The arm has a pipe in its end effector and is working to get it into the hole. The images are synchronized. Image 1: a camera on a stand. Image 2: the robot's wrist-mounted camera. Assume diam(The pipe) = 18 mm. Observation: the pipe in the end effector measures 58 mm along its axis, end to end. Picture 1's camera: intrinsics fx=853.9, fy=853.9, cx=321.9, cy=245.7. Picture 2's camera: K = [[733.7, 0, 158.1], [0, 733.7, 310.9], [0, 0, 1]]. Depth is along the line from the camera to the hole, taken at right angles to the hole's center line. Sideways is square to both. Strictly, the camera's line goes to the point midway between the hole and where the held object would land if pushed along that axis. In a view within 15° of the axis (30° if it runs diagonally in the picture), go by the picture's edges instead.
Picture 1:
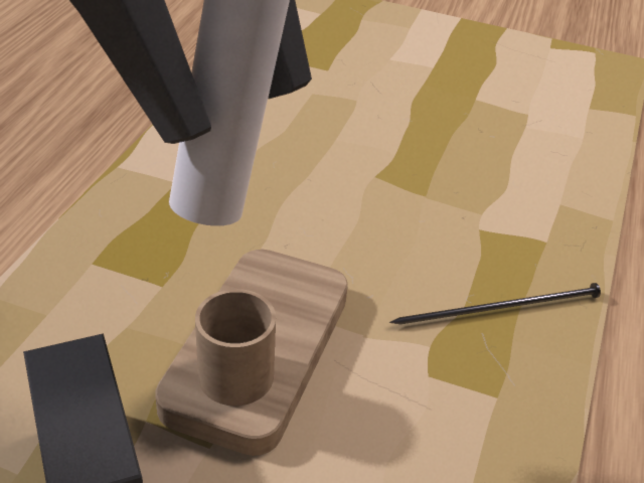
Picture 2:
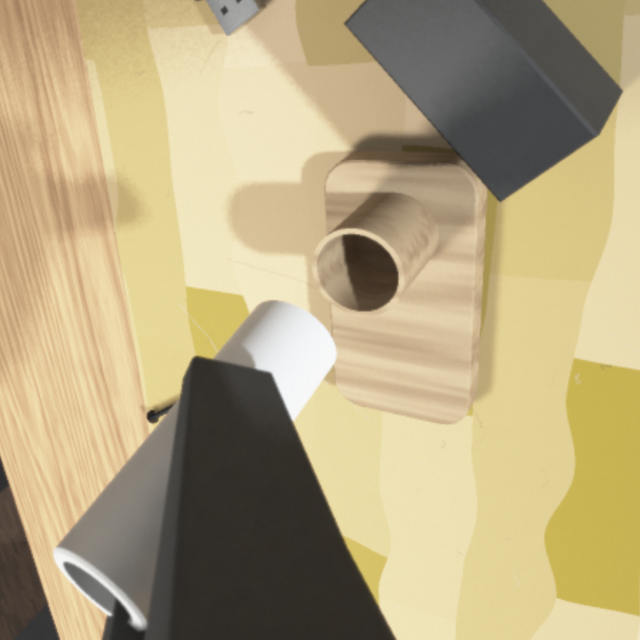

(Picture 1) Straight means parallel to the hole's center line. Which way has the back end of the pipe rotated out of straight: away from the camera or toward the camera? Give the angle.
Away from the camera, 11°

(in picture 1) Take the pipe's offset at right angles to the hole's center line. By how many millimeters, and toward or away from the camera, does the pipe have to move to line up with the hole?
4 mm away from the camera.

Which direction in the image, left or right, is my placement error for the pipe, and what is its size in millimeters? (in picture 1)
Left, 7 mm

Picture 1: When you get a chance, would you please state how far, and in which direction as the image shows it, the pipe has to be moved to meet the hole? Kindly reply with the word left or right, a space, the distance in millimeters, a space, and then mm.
right 7 mm

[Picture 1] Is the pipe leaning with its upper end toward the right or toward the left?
Its upper end is leaning toward the right.

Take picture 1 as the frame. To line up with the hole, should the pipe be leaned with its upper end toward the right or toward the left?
Its upper end should be leaned toward the left.

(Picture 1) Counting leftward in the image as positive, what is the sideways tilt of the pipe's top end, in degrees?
-11°
